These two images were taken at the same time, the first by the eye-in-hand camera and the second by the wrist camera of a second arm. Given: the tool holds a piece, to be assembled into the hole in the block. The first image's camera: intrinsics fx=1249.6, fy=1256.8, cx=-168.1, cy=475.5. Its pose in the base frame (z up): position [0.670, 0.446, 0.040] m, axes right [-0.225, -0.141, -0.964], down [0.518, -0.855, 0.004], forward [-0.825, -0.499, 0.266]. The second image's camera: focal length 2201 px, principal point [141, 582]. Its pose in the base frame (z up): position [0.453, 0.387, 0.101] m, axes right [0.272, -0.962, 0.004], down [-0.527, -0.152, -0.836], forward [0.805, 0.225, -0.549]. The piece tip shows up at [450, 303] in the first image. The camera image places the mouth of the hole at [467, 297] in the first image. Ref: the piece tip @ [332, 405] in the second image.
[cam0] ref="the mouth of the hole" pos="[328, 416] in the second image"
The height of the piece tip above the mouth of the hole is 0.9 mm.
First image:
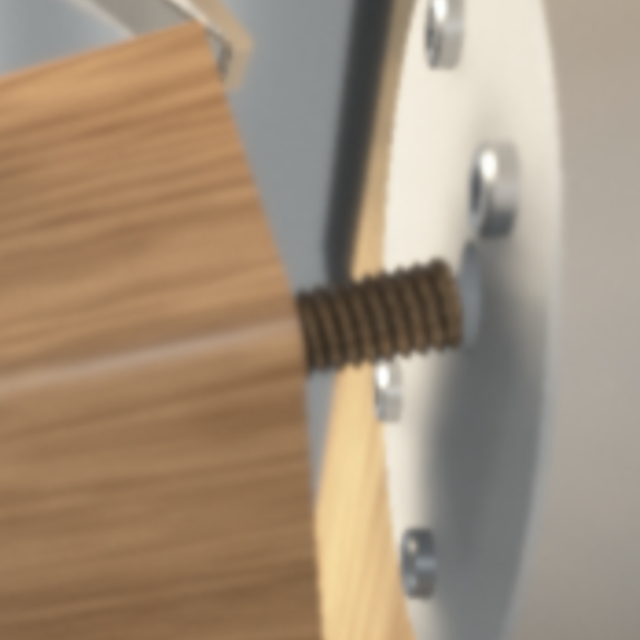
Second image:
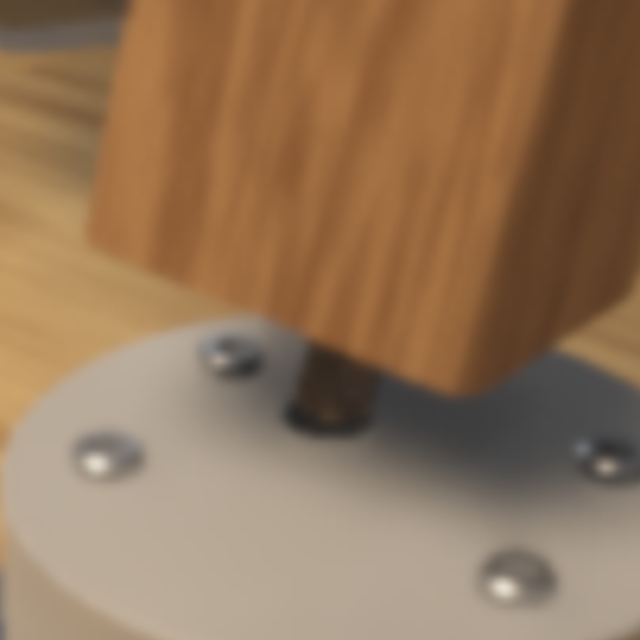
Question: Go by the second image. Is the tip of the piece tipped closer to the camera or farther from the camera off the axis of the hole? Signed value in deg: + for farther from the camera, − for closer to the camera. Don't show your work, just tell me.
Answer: -4
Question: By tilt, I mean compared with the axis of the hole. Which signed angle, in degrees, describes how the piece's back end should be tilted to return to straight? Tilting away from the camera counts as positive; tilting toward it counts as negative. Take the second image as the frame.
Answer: -4°
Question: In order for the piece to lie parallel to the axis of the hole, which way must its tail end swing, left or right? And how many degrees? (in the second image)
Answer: left, 10°
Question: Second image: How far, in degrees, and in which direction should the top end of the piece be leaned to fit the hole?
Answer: 10° to the left
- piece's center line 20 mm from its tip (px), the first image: [120, 371]
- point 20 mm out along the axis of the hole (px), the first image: [129, 310]
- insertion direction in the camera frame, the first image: [0.96, 0.00, -0.27]
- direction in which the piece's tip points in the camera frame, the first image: [0.95, -0.19, -0.25]
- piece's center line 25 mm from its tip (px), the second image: [414, 77]
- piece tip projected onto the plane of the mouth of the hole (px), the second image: [331, 416]
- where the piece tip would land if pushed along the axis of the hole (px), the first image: [467, 302]
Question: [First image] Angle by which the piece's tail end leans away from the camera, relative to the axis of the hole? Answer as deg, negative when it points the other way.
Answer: -2
